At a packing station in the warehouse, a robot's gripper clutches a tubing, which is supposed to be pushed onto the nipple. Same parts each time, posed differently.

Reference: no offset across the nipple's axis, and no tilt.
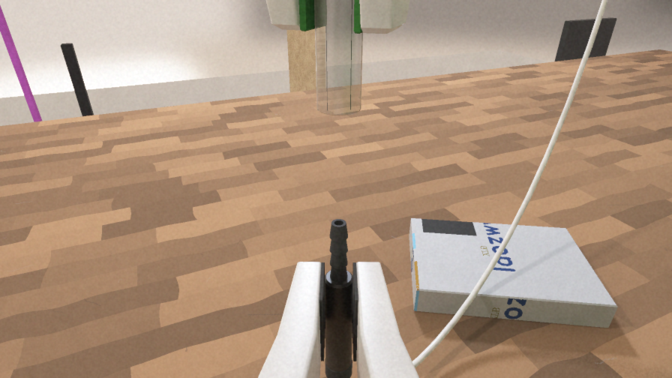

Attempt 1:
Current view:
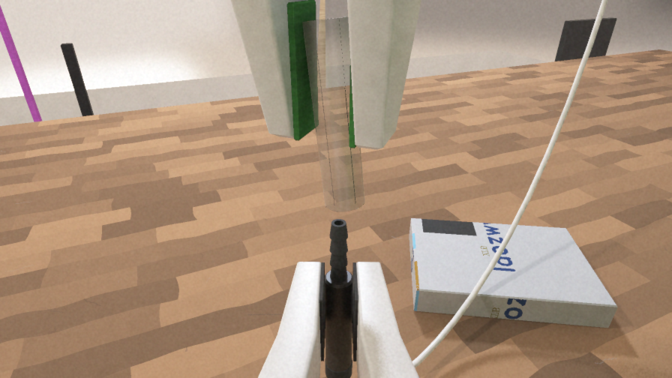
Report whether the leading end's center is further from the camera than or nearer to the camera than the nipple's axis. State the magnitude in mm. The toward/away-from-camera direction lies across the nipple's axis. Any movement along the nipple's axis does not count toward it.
Nearer, 2.0 mm
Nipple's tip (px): (338, 222)
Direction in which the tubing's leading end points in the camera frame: [0.10, 0.91, 0.39]

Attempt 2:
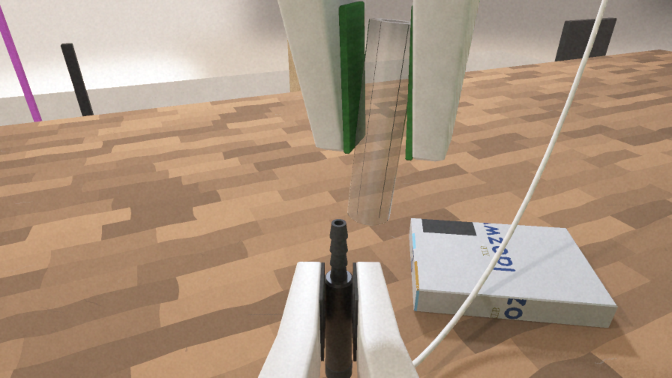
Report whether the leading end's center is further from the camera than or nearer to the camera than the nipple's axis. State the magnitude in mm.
Nearer, 7.2 mm
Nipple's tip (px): (338, 222)
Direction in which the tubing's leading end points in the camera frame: [-0.09, 0.89, 0.44]

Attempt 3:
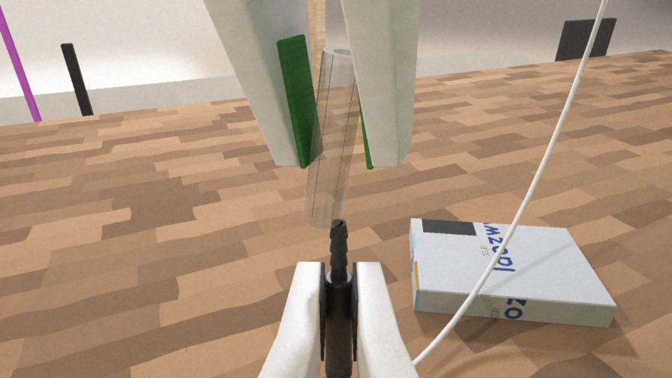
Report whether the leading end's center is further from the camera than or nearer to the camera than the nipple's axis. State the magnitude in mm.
Further, 0.9 mm
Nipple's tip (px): (338, 222)
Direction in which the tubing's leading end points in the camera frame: [-0.14, 0.86, 0.50]

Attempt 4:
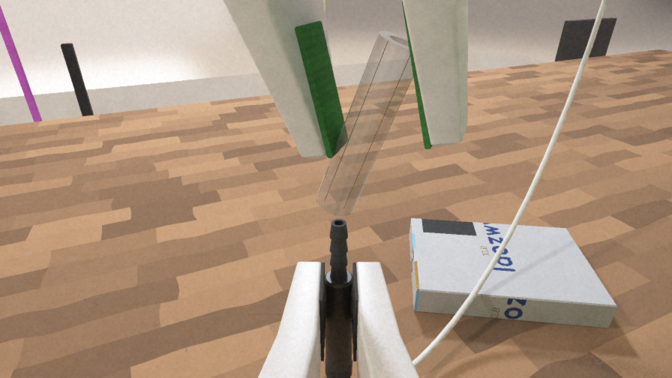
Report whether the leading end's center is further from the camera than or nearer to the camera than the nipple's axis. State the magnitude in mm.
Further, 0.3 mm
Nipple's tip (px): (338, 222)
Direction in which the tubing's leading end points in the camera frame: [-0.32, 0.79, 0.53]

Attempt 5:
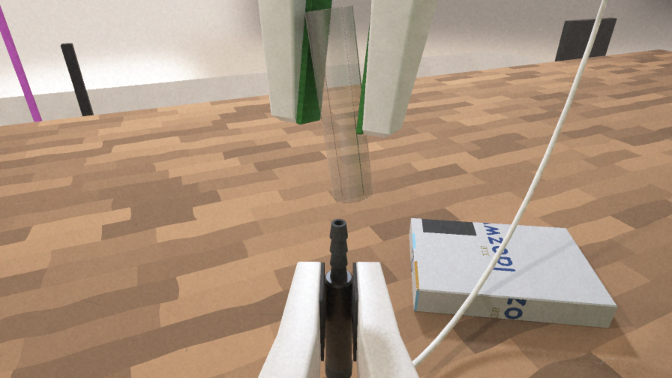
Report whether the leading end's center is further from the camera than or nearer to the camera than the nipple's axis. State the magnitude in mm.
Nearer, 1.1 mm
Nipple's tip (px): (338, 222)
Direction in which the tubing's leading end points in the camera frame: [0.13, 0.90, 0.42]

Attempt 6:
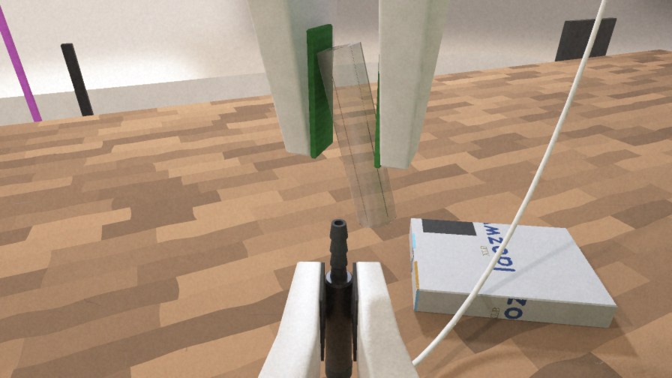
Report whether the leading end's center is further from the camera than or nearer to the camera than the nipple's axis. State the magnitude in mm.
Nearer, 1.0 mm
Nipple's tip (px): (338, 222)
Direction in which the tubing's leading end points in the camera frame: [0.24, 0.90, 0.38]

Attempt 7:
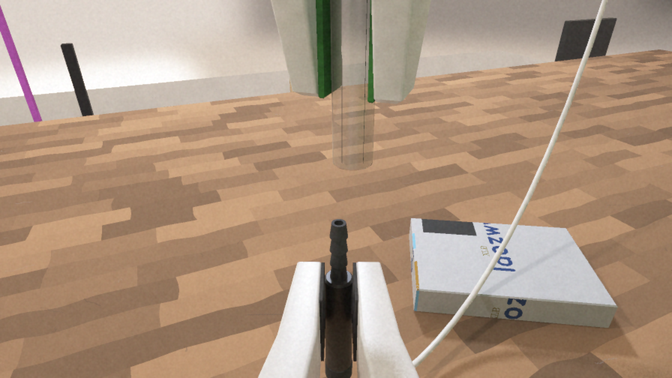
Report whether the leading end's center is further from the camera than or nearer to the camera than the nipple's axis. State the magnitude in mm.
Further, 2.6 mm
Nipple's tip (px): (338, 222)
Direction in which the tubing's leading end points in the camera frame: [0.01, 0.89, 0.46]
